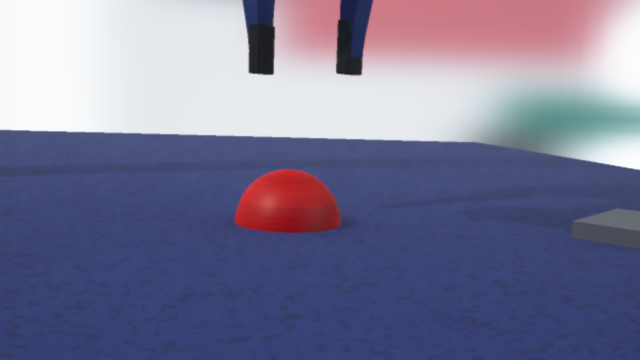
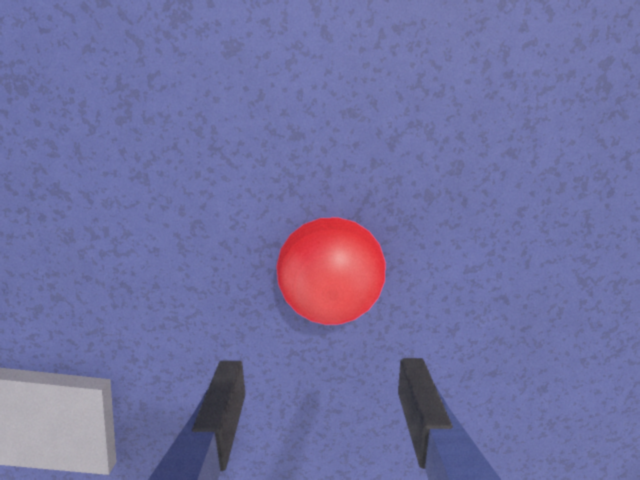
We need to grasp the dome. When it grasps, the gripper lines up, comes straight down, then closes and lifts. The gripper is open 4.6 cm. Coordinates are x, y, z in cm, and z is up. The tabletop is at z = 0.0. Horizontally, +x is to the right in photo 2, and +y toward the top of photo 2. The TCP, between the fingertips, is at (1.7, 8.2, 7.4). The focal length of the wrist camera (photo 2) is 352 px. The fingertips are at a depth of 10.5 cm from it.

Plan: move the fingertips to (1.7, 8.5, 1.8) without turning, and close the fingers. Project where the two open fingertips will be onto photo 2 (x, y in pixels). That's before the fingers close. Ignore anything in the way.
(267, 283) and (370, 282)

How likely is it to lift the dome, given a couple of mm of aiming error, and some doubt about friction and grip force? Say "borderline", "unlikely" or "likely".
unlikely

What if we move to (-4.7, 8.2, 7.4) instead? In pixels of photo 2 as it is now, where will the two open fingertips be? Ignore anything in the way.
(26, 378) and (181, 376)

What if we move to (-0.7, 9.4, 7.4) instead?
(157, 344) and (317, 341)
